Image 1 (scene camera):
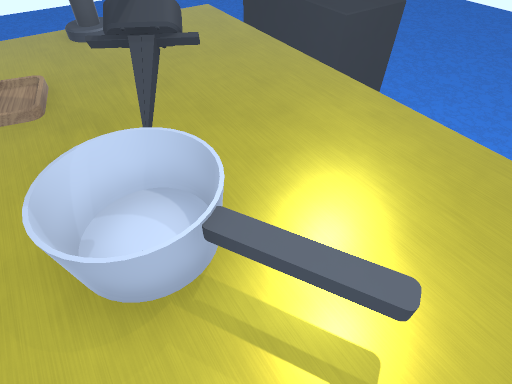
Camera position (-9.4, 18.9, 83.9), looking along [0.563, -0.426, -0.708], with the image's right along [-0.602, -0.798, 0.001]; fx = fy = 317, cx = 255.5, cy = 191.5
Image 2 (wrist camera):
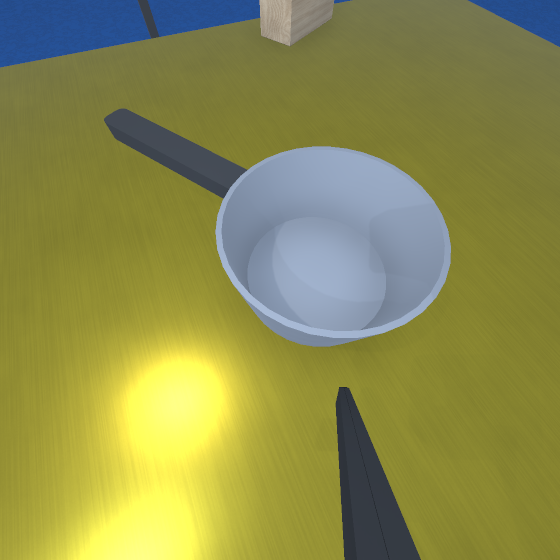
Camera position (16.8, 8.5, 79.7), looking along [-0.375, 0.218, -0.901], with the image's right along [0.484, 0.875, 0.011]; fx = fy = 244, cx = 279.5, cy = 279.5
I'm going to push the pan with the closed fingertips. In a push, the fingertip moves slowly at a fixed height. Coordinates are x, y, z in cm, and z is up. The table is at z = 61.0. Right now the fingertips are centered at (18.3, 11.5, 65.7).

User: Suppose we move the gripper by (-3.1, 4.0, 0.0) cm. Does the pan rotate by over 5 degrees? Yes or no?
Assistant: Yes
